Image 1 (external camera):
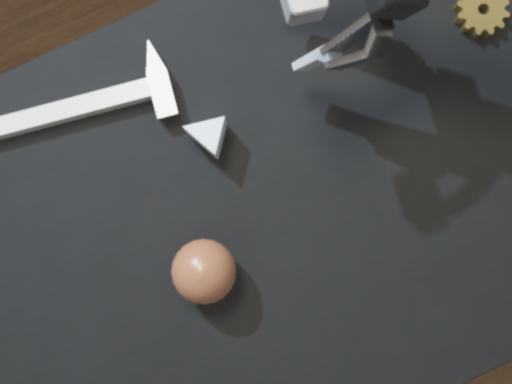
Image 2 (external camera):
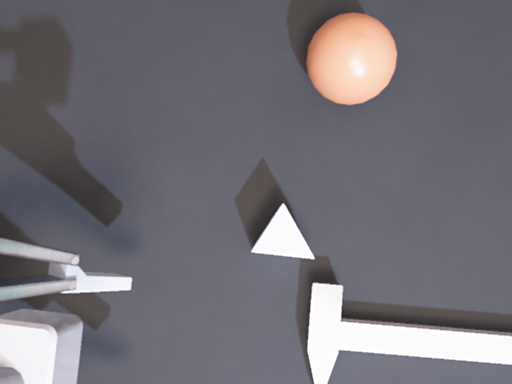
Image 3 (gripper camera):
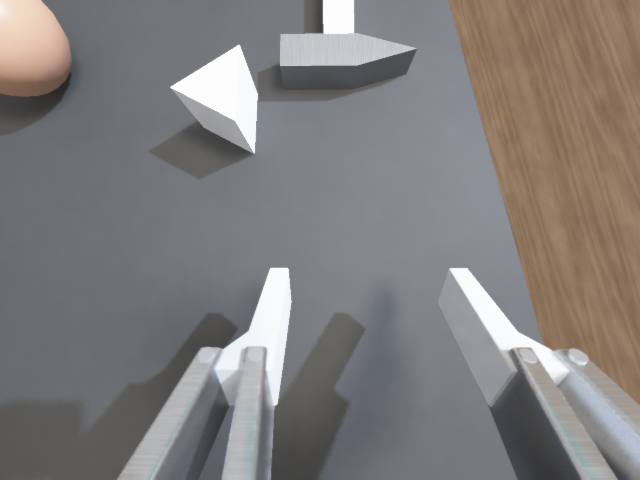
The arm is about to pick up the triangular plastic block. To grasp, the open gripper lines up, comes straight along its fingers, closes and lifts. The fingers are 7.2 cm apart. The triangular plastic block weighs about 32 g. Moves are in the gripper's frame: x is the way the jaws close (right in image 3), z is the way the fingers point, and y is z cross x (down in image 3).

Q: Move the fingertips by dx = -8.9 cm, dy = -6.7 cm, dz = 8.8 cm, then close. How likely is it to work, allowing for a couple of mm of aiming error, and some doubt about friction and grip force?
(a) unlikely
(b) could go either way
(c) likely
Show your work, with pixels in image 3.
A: Open fingertips: (152, 105) and (269, 104)
Their height above the table: 2.6 cm
Way in: clear.
The fingers overlap it by 2.4 cm from their tips.
Width at the pads: 3.6 cm
Once gripped, the pads press on it head-on.
Weight: about 32 g
Center of mass: (228, 106)
The pads can hold that.
Answer: c

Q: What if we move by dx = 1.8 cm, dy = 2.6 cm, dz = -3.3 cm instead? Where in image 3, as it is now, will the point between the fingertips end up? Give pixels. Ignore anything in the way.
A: (415, 387)

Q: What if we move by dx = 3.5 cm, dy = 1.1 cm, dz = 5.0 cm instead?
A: (407, 245)

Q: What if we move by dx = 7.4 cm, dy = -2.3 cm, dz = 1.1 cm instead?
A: (528, 233)

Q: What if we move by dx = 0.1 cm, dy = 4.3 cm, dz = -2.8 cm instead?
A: (367, 394)
